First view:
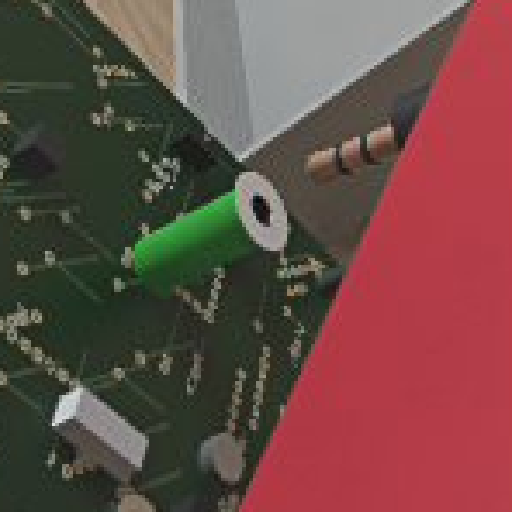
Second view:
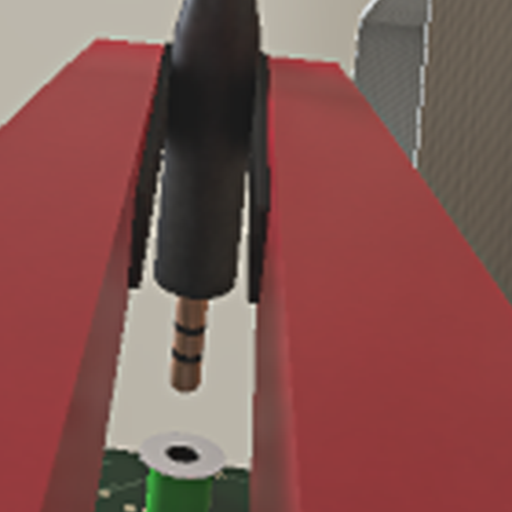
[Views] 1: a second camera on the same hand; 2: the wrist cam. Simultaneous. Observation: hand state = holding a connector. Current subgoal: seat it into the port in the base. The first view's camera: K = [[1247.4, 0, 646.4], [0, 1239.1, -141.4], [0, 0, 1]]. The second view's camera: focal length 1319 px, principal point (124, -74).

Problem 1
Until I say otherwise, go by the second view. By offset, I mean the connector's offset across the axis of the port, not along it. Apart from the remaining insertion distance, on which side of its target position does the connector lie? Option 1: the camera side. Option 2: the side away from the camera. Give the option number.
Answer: 2

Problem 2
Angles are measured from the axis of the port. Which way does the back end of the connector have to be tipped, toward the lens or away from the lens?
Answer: Away from the lens
